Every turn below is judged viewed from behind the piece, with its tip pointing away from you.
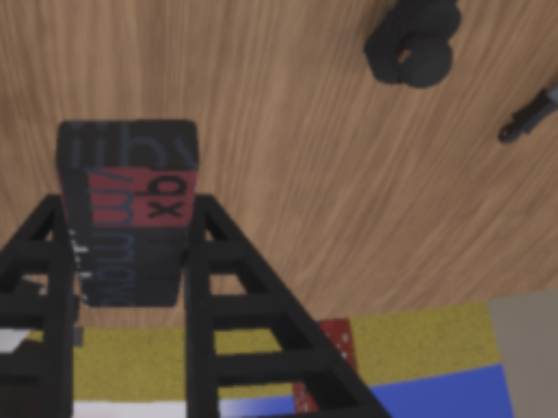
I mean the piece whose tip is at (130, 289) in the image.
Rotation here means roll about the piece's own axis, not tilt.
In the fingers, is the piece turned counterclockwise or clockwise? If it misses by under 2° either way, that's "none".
none
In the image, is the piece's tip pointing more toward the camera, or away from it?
Away
